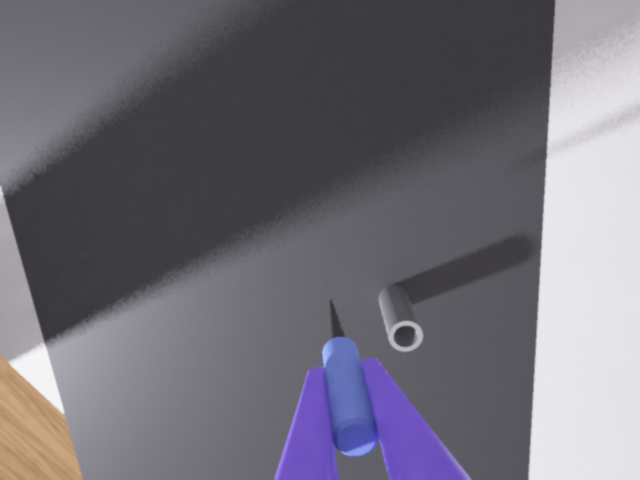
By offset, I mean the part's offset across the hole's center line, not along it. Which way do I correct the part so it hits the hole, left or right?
right

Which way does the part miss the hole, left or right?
left

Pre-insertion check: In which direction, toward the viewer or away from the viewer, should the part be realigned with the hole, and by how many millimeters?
Away from the viewer, 31.2 mm

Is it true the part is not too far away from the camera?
Yes

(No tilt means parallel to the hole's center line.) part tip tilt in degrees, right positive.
-3

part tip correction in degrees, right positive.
3

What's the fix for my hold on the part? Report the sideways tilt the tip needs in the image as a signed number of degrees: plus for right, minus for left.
3°
